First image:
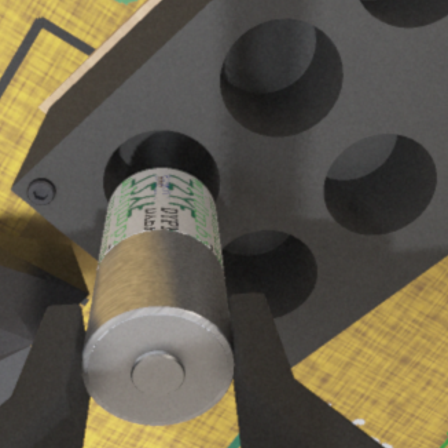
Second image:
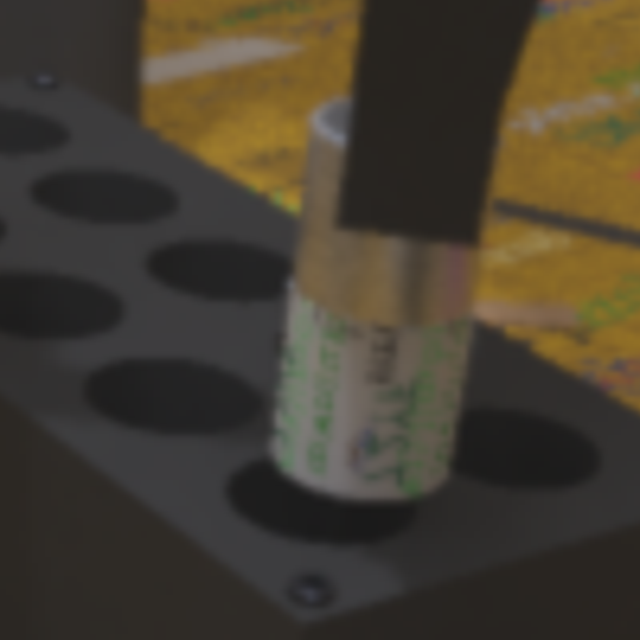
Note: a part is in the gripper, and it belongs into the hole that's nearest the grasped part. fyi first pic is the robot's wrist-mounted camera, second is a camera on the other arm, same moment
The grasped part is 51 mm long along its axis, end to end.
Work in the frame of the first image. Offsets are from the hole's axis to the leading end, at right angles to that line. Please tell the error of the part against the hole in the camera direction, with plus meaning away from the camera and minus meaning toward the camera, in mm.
+4.9 mm

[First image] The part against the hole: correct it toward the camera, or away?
toward the camera
